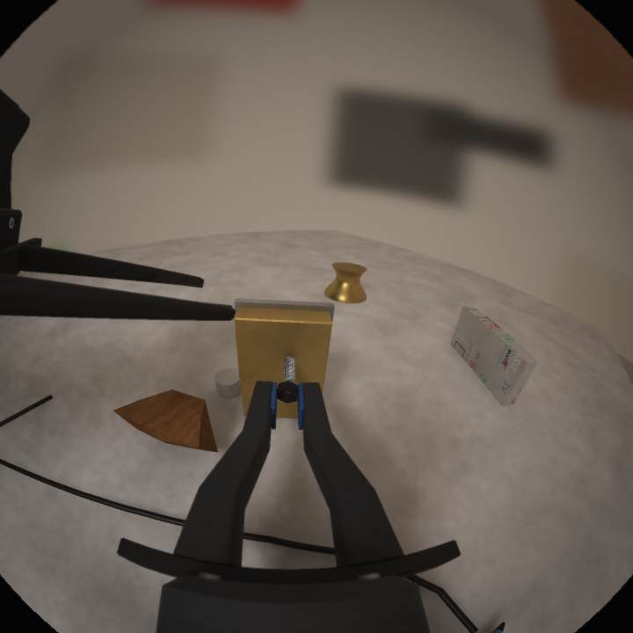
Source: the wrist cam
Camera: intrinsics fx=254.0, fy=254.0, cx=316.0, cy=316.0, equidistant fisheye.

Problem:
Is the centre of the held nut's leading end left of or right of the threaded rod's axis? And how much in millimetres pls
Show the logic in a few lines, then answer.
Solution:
Leading end at (288, 387), threaded rod at (289, 382)
Gap along the axis ≈ 4.4 mm
Pushed straight on, it lands at (288, 381)
Its miss has a component of 1.0 px left
Scale that way ≈ 2.06 px/mm
Offset = 1.0 / 2.06 = 0.5 mm
=> Left, 0.5 mm
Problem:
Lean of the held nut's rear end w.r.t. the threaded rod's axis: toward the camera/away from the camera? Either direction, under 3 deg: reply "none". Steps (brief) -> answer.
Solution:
If it were straight, the held nut would be seen about 42° from end-on
It's seen about 50° from end-on
Its rear end leans 50 - 42 = 8° away from the camera, so its leading end points toward the camera
=> Away
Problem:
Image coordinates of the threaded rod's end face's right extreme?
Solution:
(295, 382)
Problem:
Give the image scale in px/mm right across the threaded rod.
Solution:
2.1
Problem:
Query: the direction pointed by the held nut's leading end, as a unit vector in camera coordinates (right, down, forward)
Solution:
[0.04, -0.55, 0.83]
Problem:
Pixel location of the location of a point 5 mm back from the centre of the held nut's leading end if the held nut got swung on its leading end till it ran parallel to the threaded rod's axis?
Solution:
(288, 395)
